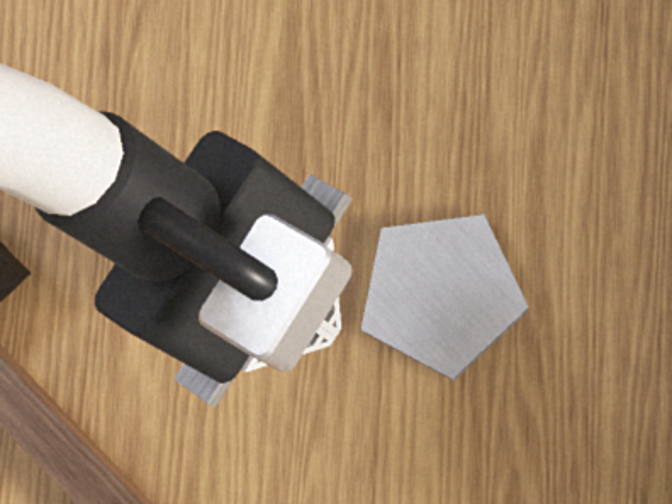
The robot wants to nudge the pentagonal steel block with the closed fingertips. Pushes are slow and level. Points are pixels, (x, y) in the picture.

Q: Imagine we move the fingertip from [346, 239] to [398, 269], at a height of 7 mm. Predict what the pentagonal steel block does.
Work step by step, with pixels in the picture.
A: In the picture, it goes mostly right.
The center of mass is at [442, 293].
The push's line passes through the center of mass.
Pushing right, through the center of mass, slides it with almost no turn.
Answer: It slides along with almost no turn.
